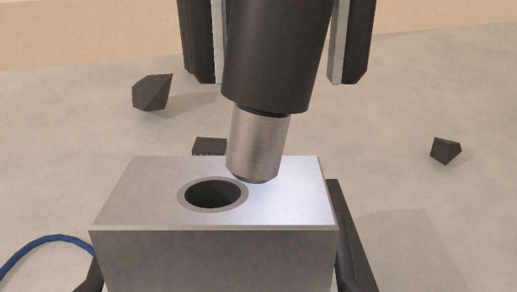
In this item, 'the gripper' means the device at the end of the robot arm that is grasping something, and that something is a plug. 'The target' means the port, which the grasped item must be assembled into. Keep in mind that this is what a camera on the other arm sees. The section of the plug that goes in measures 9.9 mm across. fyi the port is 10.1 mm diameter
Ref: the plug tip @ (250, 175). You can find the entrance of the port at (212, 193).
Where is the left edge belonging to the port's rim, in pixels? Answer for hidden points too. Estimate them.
(184, 194)
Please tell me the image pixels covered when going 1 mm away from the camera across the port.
2.8
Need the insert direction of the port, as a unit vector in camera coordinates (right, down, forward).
[0.00, 0.80, 0.61]
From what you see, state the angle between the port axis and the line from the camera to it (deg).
60
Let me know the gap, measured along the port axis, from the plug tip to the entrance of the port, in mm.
1.1
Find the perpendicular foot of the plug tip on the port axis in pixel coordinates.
(212, 188)
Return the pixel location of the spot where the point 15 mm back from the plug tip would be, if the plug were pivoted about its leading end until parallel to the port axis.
(249, 92)
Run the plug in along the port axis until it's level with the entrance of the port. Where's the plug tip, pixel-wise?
(250, 180)
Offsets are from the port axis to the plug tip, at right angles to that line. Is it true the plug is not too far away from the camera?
No
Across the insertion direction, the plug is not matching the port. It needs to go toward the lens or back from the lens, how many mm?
Toward the lens, 4.2 mm.
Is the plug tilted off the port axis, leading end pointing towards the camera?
Yes
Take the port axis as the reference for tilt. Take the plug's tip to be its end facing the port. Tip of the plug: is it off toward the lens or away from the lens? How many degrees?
Toward the lens, 2°
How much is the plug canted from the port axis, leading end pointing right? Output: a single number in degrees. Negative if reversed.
-11
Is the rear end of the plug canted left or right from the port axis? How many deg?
11° right
